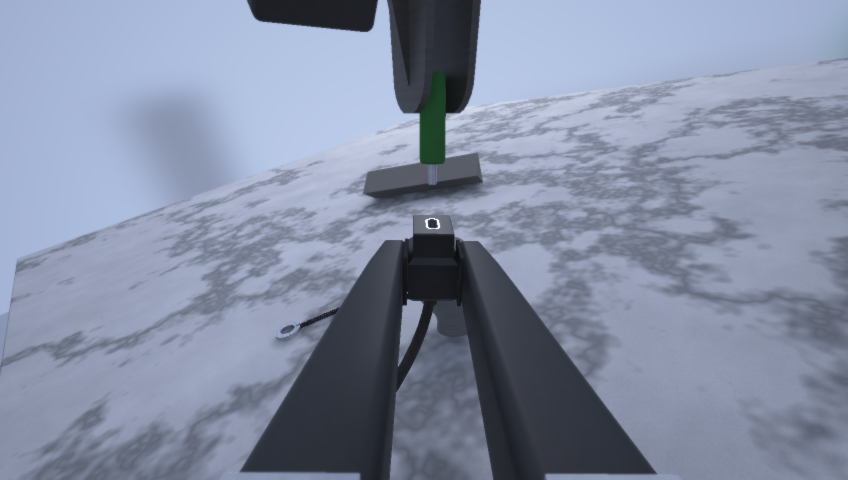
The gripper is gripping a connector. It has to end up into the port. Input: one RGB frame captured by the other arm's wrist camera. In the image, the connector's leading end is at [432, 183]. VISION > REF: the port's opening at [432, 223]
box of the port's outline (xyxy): [427, 219, 437, 228]
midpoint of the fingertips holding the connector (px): [431, 113]
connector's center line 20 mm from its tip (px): [432, 119]
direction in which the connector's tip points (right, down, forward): [0.00, 0.95, 0.30]
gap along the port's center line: 12.3 mm
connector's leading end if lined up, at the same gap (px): [433, 187]
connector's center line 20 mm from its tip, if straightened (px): [434, 120]
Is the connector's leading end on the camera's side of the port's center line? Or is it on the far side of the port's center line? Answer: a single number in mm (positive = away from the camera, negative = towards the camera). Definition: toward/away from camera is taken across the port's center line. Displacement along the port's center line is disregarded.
5.2
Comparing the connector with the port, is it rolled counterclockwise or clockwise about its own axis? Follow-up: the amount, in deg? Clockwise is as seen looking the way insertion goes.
5.5 degrees clockwise
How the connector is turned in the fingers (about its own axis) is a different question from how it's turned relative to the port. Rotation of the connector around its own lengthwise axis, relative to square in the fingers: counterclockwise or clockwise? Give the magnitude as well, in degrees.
30.3 degrees clockwise
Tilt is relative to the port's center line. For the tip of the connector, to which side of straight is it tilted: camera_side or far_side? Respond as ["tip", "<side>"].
["tip", "camera_side"]
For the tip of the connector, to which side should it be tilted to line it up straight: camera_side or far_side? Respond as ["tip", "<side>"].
["tip", "far_side"]
